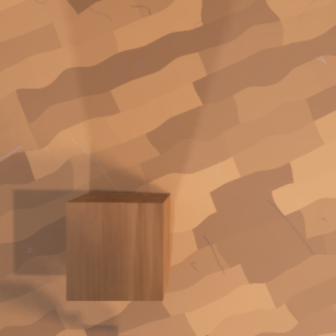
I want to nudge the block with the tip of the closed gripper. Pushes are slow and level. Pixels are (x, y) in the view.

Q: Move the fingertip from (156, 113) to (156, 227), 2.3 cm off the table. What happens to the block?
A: It slides, and turns clockwise by about 15° (seen from above).
